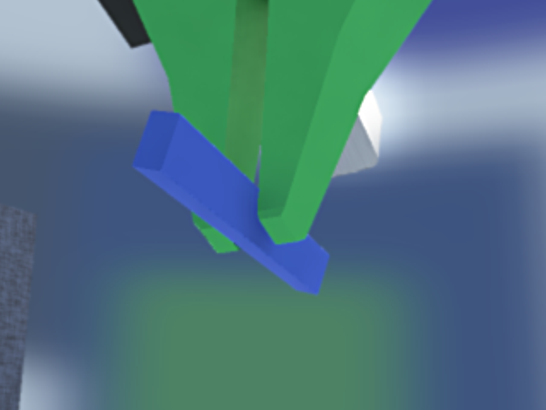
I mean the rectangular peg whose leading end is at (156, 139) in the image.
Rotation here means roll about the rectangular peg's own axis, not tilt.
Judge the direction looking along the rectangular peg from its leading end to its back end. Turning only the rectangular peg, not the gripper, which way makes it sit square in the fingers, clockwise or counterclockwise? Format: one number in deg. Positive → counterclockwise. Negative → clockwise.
+19
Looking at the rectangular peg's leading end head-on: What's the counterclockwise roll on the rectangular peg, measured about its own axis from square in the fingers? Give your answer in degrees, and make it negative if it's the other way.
-19
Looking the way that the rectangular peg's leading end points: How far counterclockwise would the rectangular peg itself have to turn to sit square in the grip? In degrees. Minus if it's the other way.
-19
